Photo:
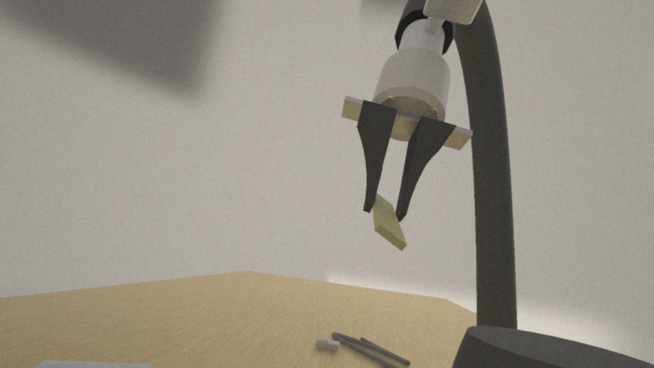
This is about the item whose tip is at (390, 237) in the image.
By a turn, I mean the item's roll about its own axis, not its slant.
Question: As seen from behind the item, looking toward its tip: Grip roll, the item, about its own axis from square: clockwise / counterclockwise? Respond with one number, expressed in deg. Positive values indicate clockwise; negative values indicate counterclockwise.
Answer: -21
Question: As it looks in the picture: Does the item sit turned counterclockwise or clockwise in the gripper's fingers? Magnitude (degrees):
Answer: clockwise, 21 degrees
